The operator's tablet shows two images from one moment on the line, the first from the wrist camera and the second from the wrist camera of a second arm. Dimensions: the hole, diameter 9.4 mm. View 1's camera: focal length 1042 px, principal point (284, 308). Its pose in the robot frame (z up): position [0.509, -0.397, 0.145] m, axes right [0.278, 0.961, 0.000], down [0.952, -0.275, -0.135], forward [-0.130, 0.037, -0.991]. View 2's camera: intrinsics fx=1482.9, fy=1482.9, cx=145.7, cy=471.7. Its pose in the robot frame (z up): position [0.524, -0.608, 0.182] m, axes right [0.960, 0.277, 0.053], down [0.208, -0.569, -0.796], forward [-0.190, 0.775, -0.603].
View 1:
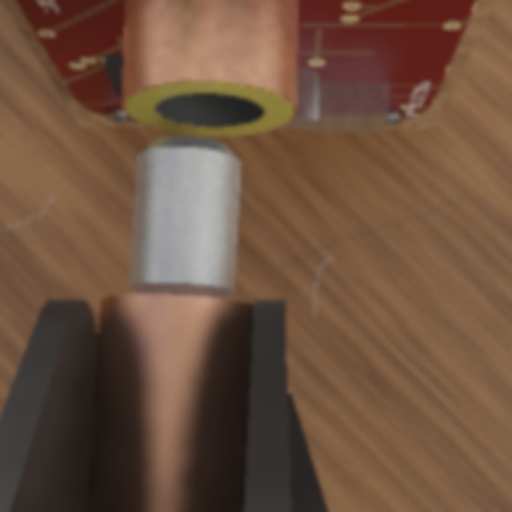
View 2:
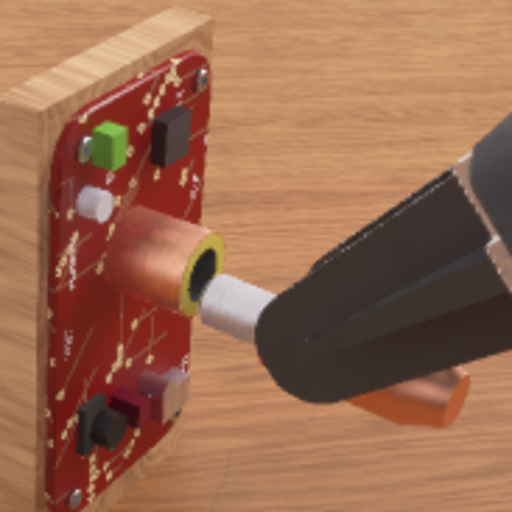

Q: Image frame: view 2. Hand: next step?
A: Tilt the held object's rear end 2 deg toward the top of the picture, pivoting on its tip. Move the held object 3.0 mm toward the top of the picture. Then guide it straight in.
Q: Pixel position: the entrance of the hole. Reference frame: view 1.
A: (210, 110)
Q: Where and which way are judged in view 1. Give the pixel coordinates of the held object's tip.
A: (190, 145)
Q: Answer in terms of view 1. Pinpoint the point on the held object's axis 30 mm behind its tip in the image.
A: (171, 492)
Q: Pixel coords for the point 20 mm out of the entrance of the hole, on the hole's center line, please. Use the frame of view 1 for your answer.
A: (205, 343)
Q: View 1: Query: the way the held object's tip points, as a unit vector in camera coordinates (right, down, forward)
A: [0.04, -0.99, 0.11]
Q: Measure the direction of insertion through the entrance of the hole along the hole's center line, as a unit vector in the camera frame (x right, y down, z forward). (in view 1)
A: [0.01, -0.99, 0.14]
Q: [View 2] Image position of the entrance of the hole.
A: (202, 275)
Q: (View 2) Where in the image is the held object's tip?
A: (208, 296)
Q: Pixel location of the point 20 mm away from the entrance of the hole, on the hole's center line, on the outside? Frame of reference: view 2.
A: (308, 313)
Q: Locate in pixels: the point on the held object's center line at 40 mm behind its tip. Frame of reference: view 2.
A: (423, 387)
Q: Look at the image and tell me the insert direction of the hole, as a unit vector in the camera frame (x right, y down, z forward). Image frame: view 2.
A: [-0.84, -0.36, 0.40]
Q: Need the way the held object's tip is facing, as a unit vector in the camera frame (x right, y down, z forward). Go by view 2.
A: [-0.82, -0.40, 0.41]
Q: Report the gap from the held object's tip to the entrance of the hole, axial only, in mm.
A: 2.4 mm
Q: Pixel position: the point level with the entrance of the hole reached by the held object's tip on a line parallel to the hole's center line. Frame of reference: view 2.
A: (195, 292)
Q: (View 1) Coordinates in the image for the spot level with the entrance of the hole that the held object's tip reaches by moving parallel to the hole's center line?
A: (190, 119)
